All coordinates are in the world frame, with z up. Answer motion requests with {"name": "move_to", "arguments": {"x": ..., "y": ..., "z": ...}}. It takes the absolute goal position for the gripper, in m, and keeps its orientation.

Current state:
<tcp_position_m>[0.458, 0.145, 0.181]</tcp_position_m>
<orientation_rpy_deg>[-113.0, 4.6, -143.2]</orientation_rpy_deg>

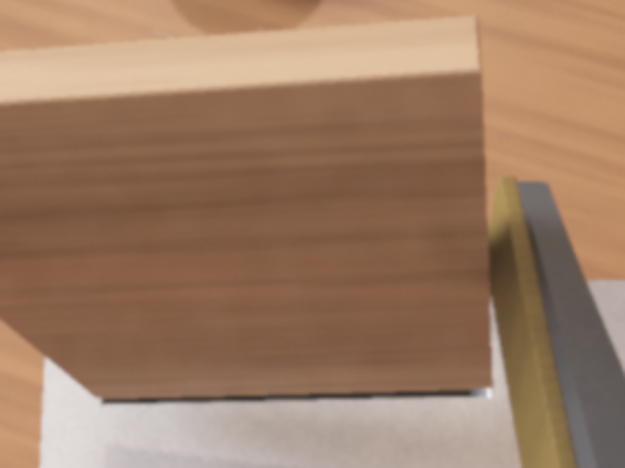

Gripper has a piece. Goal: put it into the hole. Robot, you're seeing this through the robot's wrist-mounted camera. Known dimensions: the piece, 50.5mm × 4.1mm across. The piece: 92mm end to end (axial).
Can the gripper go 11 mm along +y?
{"name": "move_to", "arguments": {"x": 0.458, "y": 0.156, "z": 0.181}}
